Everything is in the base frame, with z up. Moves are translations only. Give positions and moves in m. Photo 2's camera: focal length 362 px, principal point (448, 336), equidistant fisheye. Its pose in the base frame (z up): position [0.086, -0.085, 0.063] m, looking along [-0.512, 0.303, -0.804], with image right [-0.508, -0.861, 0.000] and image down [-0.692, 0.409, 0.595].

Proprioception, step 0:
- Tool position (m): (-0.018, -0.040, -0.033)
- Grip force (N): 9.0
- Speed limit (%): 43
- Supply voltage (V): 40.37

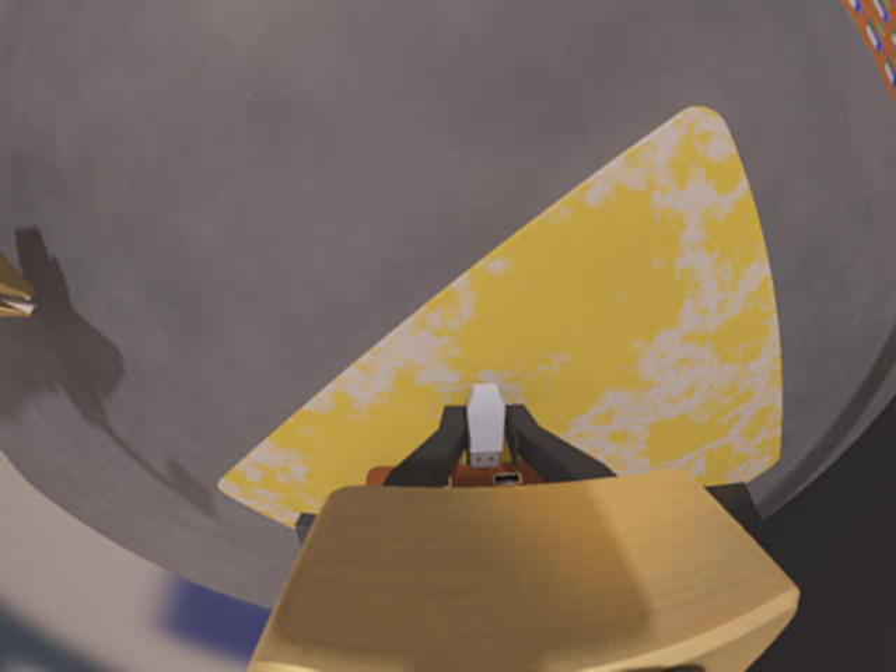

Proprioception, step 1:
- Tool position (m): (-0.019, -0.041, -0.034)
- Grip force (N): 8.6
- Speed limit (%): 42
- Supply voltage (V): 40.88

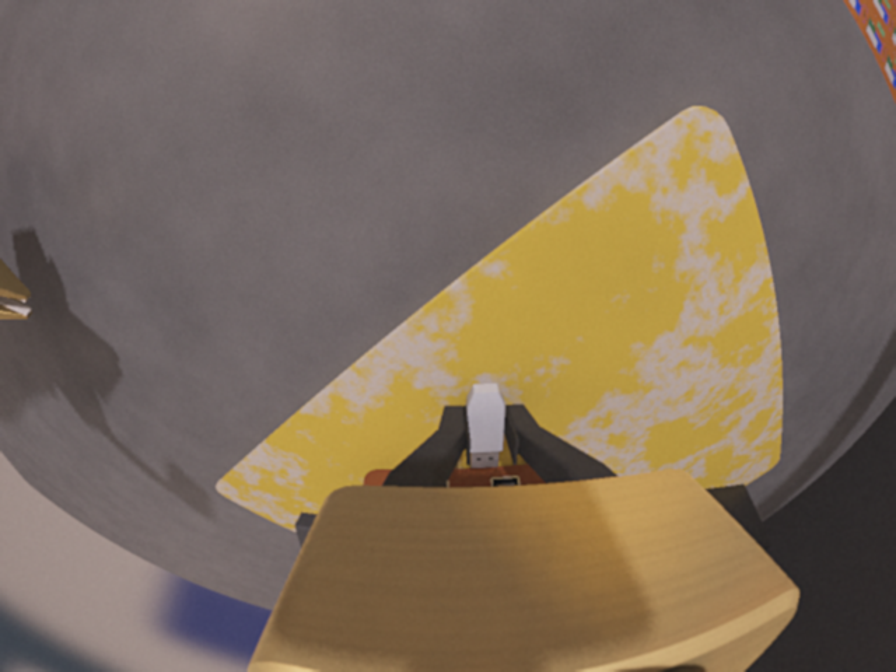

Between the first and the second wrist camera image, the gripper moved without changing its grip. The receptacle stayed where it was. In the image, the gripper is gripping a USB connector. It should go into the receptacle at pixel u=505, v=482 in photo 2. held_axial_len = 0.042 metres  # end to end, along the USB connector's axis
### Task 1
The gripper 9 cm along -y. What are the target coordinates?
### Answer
(-0.019, -0.131, -0.034)

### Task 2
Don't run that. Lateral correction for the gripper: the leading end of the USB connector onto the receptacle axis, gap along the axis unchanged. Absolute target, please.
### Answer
(-0.024, -0.051, -0.034)

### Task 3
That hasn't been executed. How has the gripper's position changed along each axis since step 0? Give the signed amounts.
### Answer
(-0.001, -0.001, -0.001)

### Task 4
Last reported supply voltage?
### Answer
40.88 V
